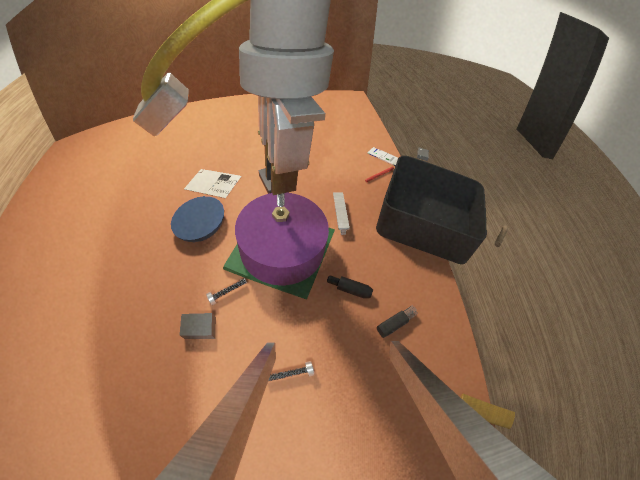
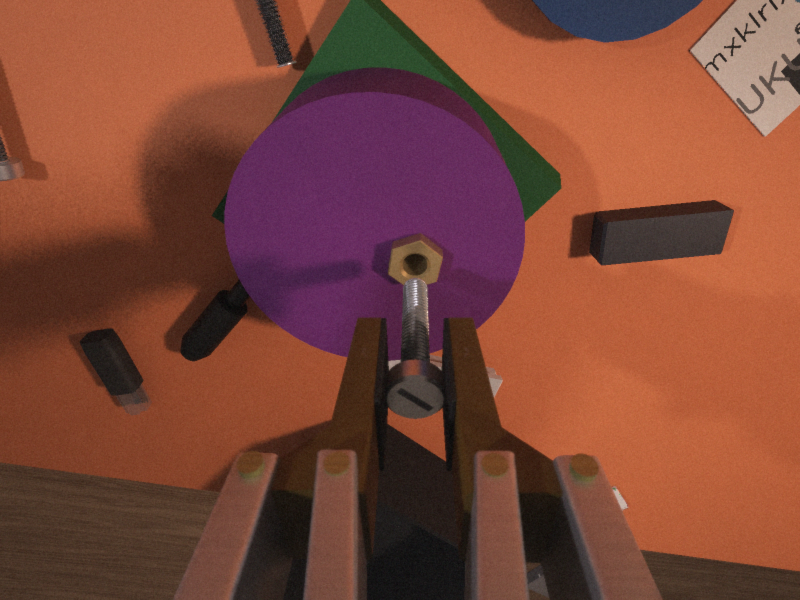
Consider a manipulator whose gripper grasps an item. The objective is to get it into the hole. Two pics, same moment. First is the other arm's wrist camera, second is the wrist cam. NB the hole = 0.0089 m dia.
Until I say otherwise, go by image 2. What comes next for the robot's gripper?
It's lined up and straight, so slide it straight in.
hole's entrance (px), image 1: (280, 212)
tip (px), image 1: (280, 204)
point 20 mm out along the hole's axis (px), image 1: (280, 200)
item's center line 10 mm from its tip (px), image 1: (280, 198)
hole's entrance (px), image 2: (415, 266)
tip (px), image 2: (415, 287)
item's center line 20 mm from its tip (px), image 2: (415, 325)
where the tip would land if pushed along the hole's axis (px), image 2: (415, 266)
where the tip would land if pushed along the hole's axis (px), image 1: (280, 212)
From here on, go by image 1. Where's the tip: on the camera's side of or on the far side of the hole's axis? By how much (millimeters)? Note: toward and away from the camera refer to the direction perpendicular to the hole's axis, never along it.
0 mm
